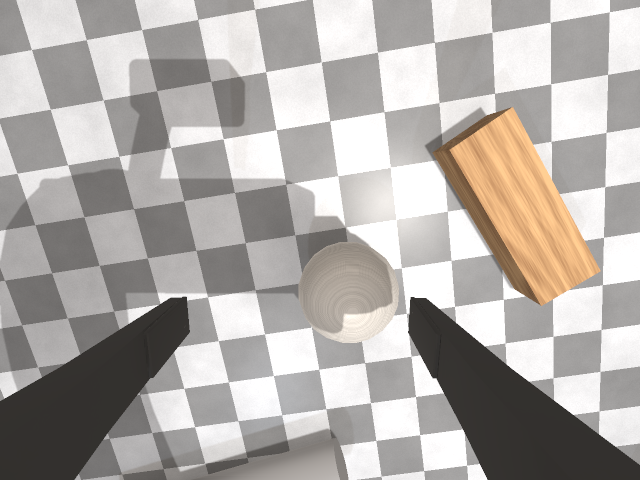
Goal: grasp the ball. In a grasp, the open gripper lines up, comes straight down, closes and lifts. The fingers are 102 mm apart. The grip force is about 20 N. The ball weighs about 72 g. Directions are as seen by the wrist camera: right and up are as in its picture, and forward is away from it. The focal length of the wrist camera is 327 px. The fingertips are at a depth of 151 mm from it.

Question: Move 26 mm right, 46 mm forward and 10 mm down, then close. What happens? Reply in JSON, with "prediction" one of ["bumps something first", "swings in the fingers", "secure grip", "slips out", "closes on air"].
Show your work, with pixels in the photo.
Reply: Open fingertips: (262, 312) and (431, 313)
Their height above the table: 38 mm
Way in: clear.
The fingers overlap it by 23 mm from their tips.
Width at the pads: 58 mm
Once gripped, the pads press on it about 10° from head-on.
Weight: about 72 g
Center of mass: (348, 291), 11 mm horizontally from the middle of where it's gripped
The pads can hold that.
Answer: {"prediction": "secure grip"}
